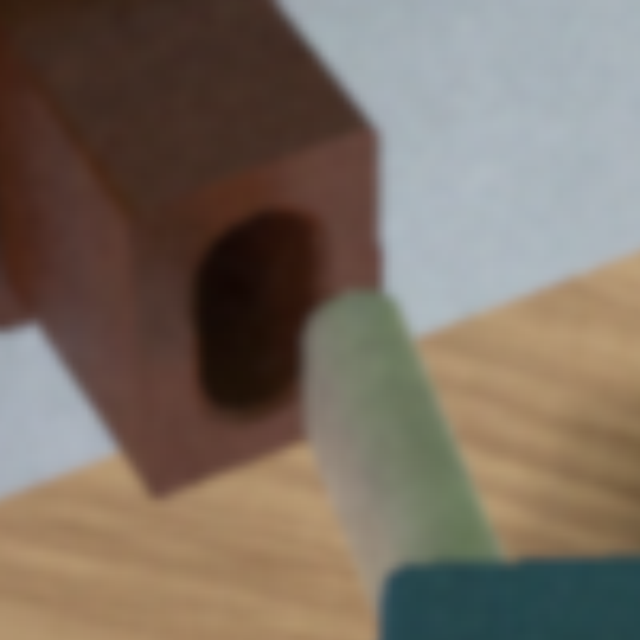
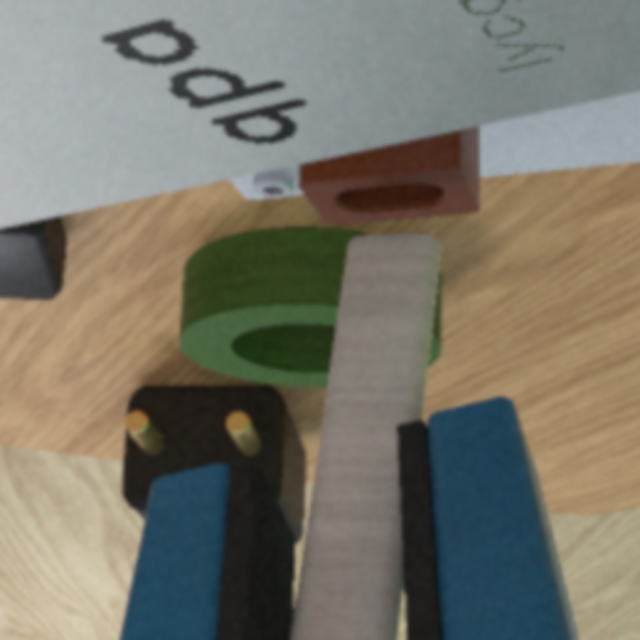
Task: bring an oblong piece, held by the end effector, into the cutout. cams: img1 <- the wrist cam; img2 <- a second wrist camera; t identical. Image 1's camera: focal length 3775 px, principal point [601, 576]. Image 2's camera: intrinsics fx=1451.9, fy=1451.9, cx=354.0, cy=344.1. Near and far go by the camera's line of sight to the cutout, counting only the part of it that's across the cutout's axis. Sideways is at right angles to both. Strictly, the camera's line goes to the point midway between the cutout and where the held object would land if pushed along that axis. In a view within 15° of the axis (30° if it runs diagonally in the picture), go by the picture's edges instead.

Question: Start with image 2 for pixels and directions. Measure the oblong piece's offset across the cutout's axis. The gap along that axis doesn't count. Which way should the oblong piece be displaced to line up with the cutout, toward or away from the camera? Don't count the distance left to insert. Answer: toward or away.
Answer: toward

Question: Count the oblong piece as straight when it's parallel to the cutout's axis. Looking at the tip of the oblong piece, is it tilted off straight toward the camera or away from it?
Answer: Away

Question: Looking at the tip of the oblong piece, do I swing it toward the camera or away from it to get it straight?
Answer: Toward

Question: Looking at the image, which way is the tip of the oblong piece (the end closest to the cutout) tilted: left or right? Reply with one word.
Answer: right

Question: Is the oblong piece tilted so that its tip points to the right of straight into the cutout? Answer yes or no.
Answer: yes
